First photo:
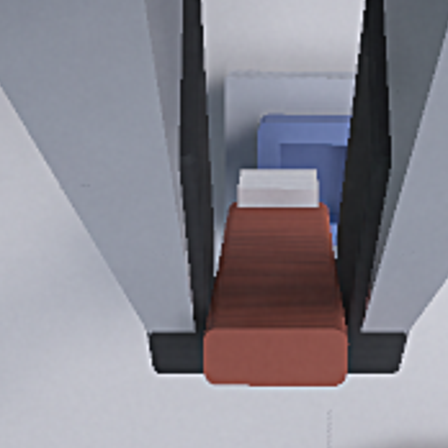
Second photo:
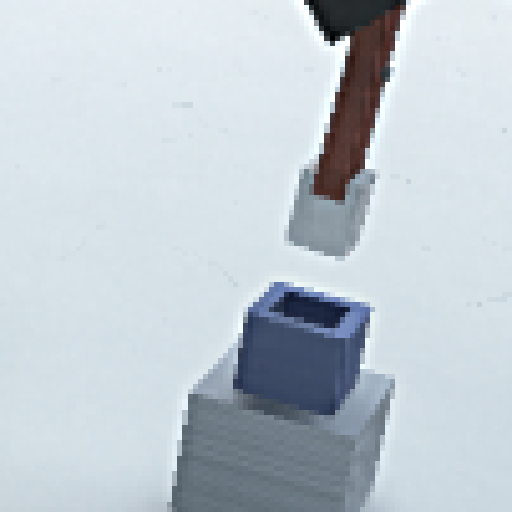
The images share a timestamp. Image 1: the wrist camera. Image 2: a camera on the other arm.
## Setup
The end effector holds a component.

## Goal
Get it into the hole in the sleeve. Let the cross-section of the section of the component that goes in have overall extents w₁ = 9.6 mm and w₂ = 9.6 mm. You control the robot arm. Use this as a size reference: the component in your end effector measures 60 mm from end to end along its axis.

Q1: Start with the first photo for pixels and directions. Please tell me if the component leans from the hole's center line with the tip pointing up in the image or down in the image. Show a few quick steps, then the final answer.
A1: Tip at (278, 206)
50 mm back along its center line: (276, 323)
If it were straight, that would be at (275, 291)
The difference has a component of 32.2 px down in the image
At about 10.57 px/mm, that's 32.2 / 10.57 = 3.0 mm
Its rear end leans asin(3.0 / 50) = 3° that way, so its tip points up in the image
Answer: Up
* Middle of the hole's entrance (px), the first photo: (318, 184)
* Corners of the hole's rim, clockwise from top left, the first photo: (279, 144), (358, 145), (355, 224), (278, 223)
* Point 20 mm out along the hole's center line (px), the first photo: (322, 207)
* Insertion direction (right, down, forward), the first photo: [0.03, -0.33, 0.94]
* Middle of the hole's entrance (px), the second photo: (310, 309)
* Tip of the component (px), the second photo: (322, 242)
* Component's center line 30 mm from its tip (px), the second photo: (369, 57)
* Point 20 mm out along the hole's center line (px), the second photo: (332, 190)
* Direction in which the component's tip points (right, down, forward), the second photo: [-0.25, 0.90, 0.35]
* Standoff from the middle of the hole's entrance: 13.2 mm
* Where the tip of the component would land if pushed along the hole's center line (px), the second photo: (307, 321)
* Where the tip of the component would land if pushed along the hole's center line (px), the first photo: (278, 192)
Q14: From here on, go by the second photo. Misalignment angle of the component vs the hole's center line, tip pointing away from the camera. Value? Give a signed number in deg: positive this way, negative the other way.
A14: 1
